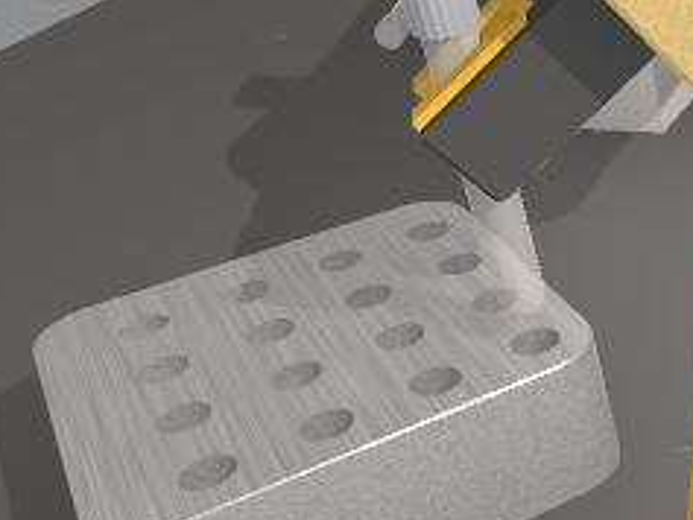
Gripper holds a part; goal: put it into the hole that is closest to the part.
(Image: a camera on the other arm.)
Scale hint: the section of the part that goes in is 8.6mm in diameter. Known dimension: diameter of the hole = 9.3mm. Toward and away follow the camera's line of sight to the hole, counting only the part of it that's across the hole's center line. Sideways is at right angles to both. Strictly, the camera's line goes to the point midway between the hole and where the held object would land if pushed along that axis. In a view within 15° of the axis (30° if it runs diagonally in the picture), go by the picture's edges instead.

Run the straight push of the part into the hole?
Yes. It's lined up and straight, so slide it straight in.
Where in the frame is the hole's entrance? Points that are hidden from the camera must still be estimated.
(535, 341)
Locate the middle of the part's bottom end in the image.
(526, 314)
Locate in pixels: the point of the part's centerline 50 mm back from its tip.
(453, 51)
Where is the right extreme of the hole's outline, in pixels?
(559, 335)
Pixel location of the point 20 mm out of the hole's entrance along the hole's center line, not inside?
(509, 248)
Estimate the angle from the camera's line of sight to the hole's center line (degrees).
58 degrees
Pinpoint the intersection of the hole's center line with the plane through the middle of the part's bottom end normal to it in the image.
(527, 314)
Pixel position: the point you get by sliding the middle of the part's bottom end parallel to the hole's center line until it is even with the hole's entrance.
(534, 341)
